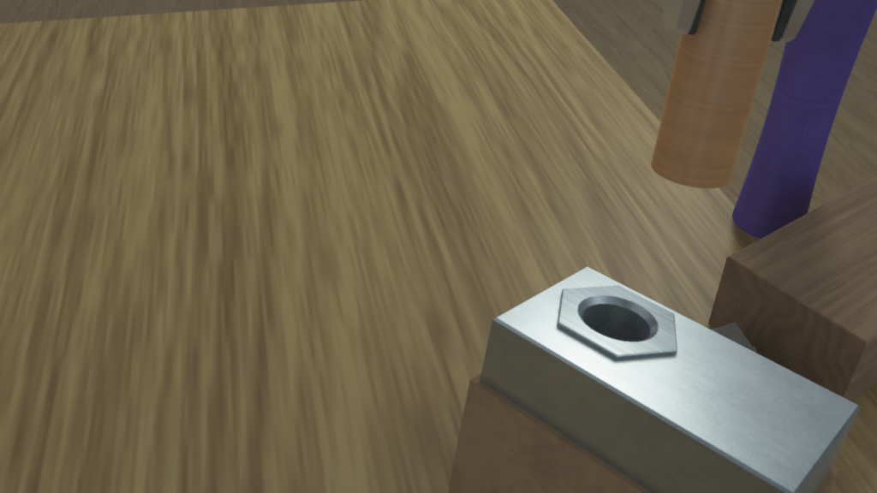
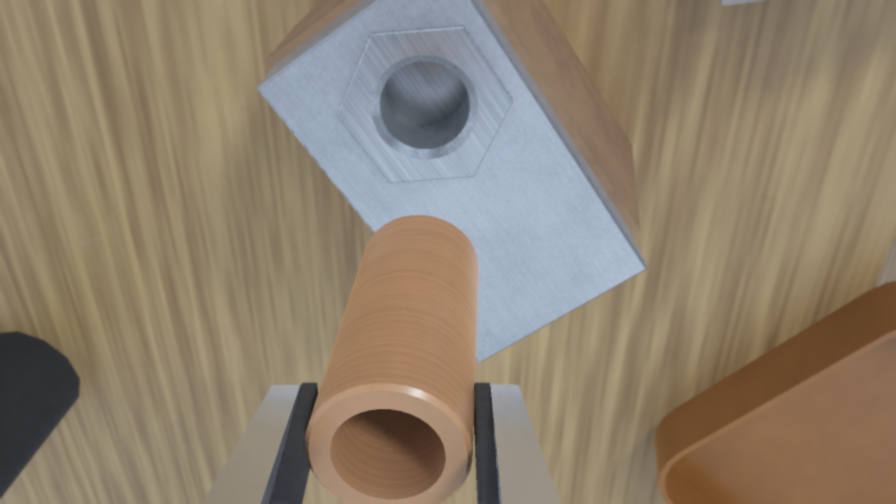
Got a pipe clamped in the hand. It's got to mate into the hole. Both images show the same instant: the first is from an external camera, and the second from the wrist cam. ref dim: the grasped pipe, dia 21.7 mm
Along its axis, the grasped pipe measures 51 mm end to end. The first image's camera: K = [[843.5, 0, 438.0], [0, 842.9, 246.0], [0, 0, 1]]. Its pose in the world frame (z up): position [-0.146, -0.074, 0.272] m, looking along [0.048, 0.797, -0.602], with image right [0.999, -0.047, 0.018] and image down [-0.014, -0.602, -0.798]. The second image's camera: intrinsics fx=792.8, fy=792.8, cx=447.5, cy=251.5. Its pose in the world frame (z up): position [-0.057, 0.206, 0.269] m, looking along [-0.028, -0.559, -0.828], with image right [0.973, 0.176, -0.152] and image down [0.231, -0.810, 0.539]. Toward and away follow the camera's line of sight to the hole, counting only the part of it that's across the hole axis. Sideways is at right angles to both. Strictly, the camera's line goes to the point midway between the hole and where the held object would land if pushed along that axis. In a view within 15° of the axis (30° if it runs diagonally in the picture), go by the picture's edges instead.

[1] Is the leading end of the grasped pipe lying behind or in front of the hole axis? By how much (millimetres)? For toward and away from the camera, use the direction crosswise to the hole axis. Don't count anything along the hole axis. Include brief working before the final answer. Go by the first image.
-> The first image: tip at [690, 171], hole at [617, 317]
The second image: tip at [420, 268], hole at [424, 108]
Let g be the gap along the axis, d the offset away from the first image's camera, and s the offset to the right in the first image
s ≈ 7.7 mm
In the first image it looks 44.4 mm out along the axis: 0.86 g + 0.51 d - 0.01 s = 44.4
In the second image it looks 29.0 mm out along the axis: 0.29 g - 0.84 d + 0.46 s = 29.0
Solving: g = 57.8 mm, d = -10.3 mm
=> 10.3 mm in front
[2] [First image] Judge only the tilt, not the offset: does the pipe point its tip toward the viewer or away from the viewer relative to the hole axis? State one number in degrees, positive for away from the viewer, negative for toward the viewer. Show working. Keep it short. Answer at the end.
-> Tip at [690, 171]
30 mm back along its center line: [718, 65]
If it were straight, that would be at [723, 65]
The difference has a component of 0.7 px toward the viewer
At about 0.93 px/mm, that's 0.7 / 0.93 = 0.8 mm
Its back end leans asin(0.8 / 30) = 2° that way, so its tip points away from the viewer
=> 2
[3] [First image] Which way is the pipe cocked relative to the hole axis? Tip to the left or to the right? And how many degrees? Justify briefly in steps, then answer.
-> Tip at [690, 171]
30 mm back along its center line: [718, 65]
If it were straight, that would be at [723, 65]
The difference has a component of 5.3 px to the left
At about 4.01 px/mm, that's 5.3 / 4.01 = 1.3 mm
Its back end leans asin(1.3 / 30) = 2° that way, so its tip points to the right
=> 2 deg right
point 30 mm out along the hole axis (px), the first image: [641, 236]
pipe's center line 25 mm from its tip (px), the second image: [407, 342]
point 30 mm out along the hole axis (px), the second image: [420, 150]
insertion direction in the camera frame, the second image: [0.00, -0.45, 0.89]
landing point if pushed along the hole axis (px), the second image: [427, 158]
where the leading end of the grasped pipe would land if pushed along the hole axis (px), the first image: [636, 341]
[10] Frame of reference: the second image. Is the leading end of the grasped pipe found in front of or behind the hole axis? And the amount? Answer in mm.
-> 12.8 mm behind
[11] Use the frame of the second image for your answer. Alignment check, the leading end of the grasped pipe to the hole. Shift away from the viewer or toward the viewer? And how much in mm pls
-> 12.8 mm toward
